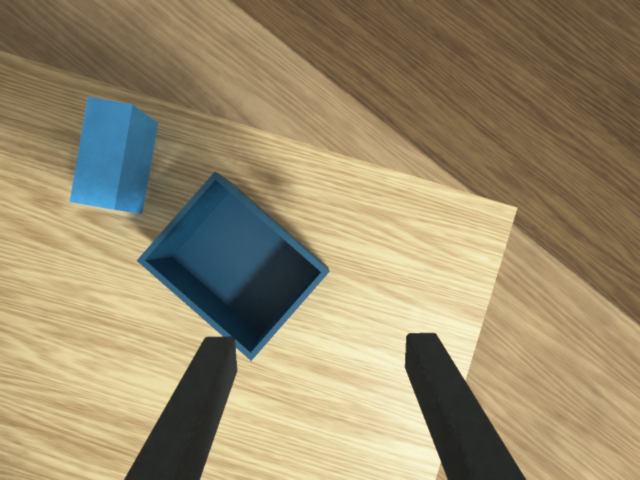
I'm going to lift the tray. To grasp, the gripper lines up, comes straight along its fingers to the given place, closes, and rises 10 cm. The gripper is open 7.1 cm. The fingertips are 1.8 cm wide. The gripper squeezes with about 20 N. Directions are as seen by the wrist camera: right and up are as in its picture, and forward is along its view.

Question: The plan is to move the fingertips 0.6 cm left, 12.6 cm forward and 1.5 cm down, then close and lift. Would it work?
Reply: No.

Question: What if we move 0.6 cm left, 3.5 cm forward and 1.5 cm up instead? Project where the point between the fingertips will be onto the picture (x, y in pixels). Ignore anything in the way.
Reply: (308, 301)

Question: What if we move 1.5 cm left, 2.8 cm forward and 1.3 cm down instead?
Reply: (289, 361)
